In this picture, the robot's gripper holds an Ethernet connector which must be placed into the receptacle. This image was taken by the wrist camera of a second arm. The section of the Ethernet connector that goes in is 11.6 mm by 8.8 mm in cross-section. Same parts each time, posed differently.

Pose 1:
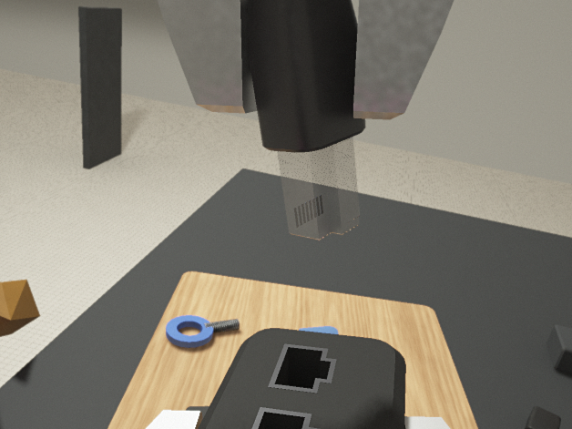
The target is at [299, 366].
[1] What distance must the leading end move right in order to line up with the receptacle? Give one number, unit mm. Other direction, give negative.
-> -4.4
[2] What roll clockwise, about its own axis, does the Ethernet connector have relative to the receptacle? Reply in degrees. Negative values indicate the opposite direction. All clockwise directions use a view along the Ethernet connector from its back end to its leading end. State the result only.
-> 29.2
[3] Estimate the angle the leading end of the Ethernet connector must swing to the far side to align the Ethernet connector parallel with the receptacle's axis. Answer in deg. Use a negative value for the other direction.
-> 0.8
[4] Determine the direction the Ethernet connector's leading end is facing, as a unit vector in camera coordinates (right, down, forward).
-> [0.12, 0.90, 0.41]
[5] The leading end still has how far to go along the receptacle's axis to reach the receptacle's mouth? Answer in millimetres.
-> 30.7 mm

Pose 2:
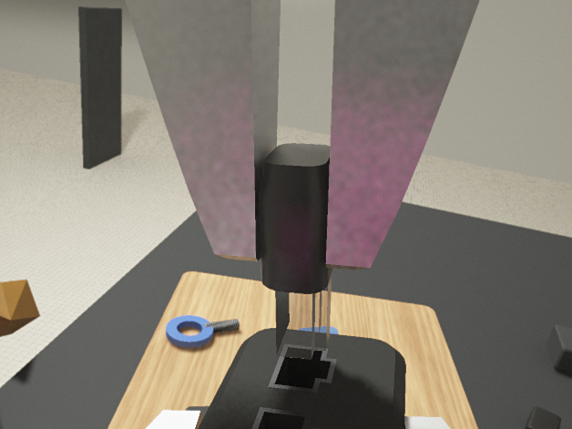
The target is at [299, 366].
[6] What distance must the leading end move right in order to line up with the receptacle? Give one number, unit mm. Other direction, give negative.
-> 0.0
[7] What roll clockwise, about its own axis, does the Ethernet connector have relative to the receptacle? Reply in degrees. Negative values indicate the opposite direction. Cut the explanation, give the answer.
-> 0.0
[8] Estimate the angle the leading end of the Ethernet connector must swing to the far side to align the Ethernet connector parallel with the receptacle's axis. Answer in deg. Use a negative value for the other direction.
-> 0.0
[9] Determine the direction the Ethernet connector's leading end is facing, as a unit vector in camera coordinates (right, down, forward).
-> [-0.01, 0.90, 0.43]
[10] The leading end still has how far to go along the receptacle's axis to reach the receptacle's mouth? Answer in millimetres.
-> 6.2 mm

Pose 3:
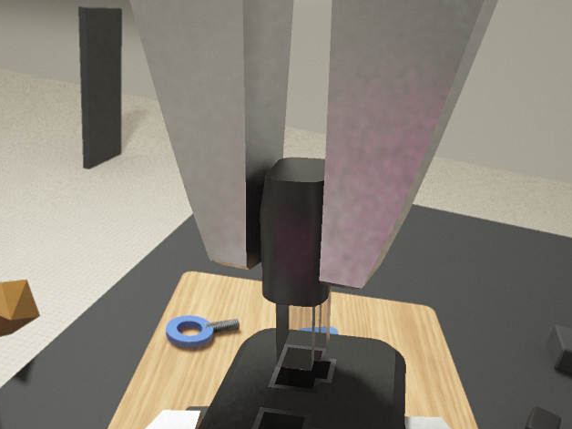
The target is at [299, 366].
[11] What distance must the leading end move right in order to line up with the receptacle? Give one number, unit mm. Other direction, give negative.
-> 0.0
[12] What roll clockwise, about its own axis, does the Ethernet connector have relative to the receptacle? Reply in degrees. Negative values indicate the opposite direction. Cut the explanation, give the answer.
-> 0.0
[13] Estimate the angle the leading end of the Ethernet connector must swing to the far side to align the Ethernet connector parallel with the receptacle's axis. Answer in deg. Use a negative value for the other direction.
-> 0.0
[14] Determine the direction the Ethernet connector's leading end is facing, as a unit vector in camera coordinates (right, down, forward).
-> [-0.01, 0.90, 0.43]
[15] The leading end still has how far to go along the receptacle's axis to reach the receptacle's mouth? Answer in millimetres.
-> 3.7 mm

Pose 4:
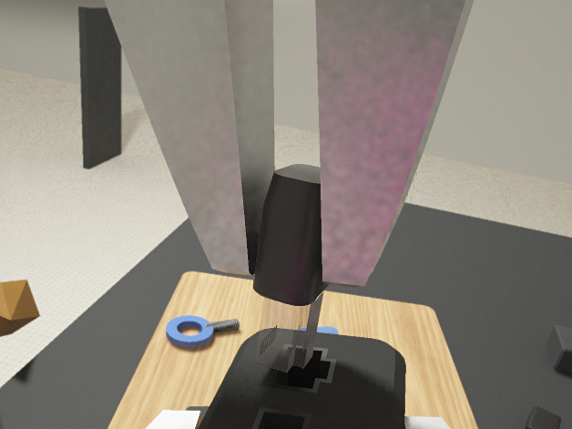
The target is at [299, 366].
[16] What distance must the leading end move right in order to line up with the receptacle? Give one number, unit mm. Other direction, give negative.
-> 3.5
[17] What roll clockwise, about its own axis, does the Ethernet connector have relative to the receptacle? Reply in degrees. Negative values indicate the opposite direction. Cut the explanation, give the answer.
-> 10.1
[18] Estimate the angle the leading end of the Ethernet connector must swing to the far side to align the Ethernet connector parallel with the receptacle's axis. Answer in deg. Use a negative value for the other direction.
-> 4.7
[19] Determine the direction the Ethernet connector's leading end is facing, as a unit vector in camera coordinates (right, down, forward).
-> [-0.15, 0.93, 0.35]
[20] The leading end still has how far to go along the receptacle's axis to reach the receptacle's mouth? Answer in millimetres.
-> 2.3 mm

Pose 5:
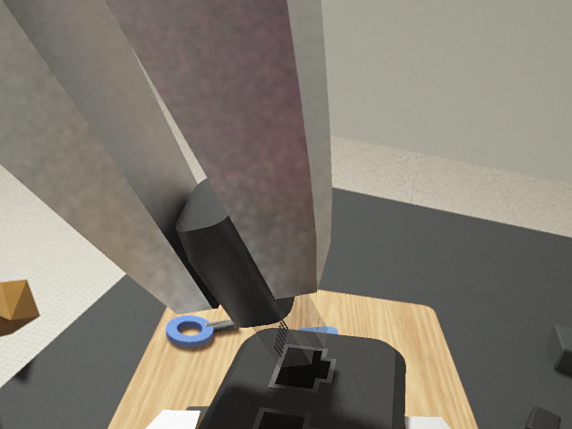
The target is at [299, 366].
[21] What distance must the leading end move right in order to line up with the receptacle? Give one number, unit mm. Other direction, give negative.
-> -0.2
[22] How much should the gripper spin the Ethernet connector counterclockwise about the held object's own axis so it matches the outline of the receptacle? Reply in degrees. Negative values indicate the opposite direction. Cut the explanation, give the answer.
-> 2.0
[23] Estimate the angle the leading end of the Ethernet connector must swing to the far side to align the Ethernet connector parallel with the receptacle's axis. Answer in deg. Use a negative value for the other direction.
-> -15.1
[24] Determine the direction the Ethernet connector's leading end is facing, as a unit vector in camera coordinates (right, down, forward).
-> [0.37, 0.70, 0.61]
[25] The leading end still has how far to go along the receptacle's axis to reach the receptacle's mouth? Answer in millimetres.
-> 4.8 mm

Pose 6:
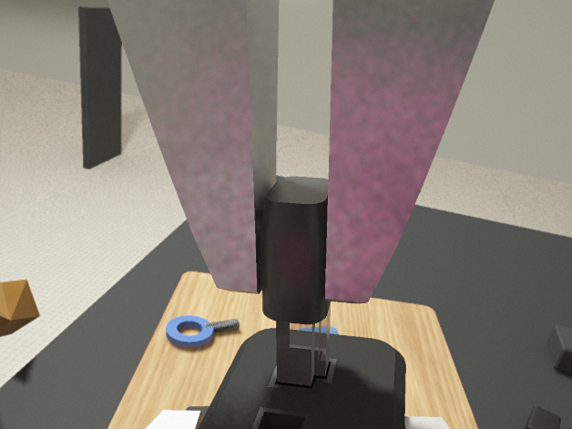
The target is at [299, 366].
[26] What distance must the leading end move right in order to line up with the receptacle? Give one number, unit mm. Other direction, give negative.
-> 0.0
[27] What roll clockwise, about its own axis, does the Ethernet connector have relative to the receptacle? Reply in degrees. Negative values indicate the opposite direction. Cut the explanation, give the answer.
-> 0.0
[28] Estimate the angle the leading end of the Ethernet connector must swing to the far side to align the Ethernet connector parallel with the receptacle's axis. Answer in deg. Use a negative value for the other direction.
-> 0.0
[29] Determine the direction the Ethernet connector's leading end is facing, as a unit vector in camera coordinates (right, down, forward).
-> [-0.01, 0.90, 0.43]
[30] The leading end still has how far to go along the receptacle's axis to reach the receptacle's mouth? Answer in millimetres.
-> 0.2 mm

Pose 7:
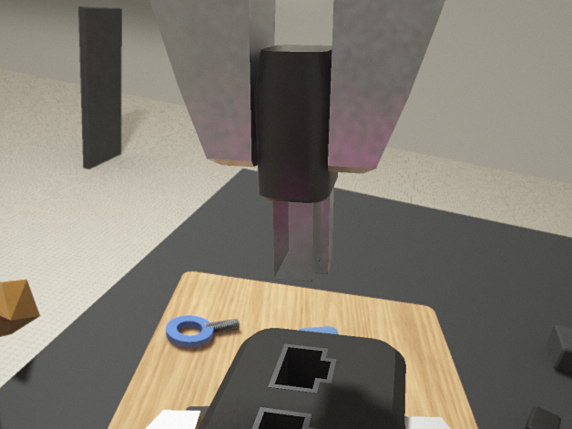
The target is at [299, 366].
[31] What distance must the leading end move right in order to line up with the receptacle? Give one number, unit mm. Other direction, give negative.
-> 0.1
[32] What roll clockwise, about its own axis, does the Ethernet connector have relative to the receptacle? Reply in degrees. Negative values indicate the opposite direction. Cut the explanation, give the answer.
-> 0.0
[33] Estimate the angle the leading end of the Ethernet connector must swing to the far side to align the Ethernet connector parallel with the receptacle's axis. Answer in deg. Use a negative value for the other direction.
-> 0.0
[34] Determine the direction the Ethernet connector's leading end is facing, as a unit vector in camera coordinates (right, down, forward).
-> [-0.01, 0.90, 0.43]
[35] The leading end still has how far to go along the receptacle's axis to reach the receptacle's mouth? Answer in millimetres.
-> 22.4 mm

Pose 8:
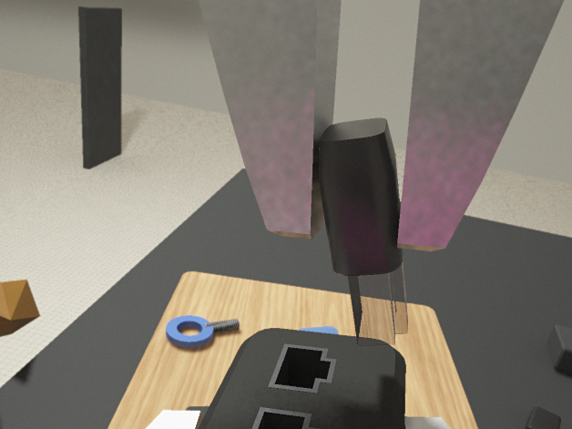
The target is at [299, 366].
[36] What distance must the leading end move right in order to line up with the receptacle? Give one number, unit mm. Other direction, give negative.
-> -14.7
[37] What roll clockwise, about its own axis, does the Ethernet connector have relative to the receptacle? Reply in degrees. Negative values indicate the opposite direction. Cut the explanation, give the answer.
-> -0.6
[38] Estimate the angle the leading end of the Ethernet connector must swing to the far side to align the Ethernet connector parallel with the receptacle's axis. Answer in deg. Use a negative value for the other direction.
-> 0.8
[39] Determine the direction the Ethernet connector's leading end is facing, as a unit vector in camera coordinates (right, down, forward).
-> [0.16, 0.90, 0.40]
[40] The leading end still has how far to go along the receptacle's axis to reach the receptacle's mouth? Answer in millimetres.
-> 11.3 mm
